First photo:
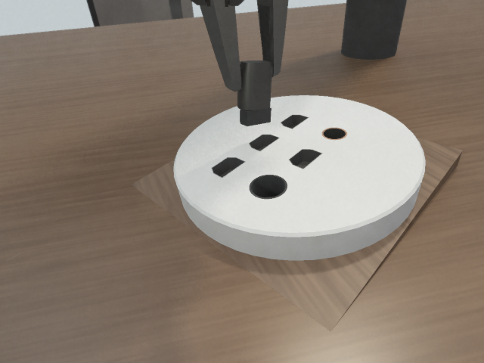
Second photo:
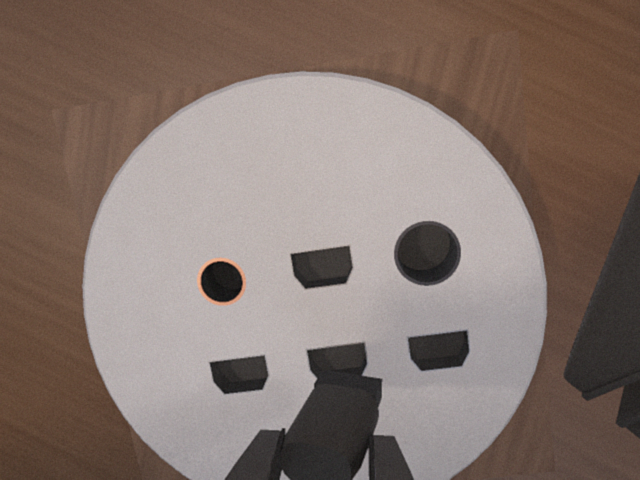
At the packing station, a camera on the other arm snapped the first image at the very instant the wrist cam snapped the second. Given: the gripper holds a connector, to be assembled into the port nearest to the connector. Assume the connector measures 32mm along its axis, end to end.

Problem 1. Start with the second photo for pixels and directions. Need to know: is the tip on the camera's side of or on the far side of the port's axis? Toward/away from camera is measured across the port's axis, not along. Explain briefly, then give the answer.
The second photo: tip at (352, 390), port at (338, 363)
The first photo: tip at (253, 122), port at (262, 141)
Let g be the gap along the axis, d the offset away from the second photo's camera, and s the offset to the right in the second photo
s ≈ 4.4 mm
In the second photo it looks 6.6 mm out along the axis: 0.41 g + 0.91 d - 0.03 s = 6.6
In the first photo it looks 11.2 mm out along the axis: 0.85 g + 0.43 d - 0.29 s = 11.2
Solving: g = 14.2 mm, d = 1.0 mm
=> far side
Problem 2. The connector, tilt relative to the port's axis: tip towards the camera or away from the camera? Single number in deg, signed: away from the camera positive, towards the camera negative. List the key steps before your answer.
Tip at (352, 390)
30 mm back along its center line: (318, 460)
If it were straight, that would be at (350, 452)
The difference has a component of 13.1 px away from the camera
At about 4.06 px/mm, that's 13.1 / 4.06 = 3.2 mm
Its back end leans asin(3.2 / 30) = 6° that way, so its tip points towards the camera
=> -6
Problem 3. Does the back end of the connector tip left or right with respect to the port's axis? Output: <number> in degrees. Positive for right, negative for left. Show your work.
Tip at (352, 390)
30 mm back along its center line: (318, 460)
If it were straight, that would be at (350, 452)
The difference has a component of 31.5 px left
At about 4.52 px/mm, that's 31.5 / 4.52 = 7.0 mm
Its back end leans asin(7.0 / 30) = 13° that way, so its tip points right
=> -13
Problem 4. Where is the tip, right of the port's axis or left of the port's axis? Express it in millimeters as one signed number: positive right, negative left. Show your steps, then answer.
Tip at (352, 390), port at (338, 363)
Gap along the axis ≈ 14.0 mm
Pushed straight in, it lands at (352, 368)
Its miss has a component of 15.0 px right
Scale that way ≈ 3.37 px/mm
Offset = 15.0 / 3.37 = 4.5 mm
=> 4.5
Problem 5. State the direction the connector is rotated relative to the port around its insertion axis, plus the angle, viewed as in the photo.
clockwise, 10°
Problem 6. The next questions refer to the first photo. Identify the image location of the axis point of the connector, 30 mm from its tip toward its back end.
(255, 66)
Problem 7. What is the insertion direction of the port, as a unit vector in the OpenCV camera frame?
[0.12, 0.78, 0.62]
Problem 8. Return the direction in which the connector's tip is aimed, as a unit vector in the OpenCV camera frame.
[-0.02, 0.90, 0.43]
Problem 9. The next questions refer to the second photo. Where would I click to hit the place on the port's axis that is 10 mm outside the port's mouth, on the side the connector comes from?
(336, 378)
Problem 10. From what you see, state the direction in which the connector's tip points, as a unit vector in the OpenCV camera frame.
[0.30, -0.29, 0.91]
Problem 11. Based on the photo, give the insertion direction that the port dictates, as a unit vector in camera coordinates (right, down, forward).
[0.06, -0.20, 0.98]
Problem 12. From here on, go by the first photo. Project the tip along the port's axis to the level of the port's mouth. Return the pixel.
(255, 143)
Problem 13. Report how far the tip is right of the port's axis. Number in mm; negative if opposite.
-4.4
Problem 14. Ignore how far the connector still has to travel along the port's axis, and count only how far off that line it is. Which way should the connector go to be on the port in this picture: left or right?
right
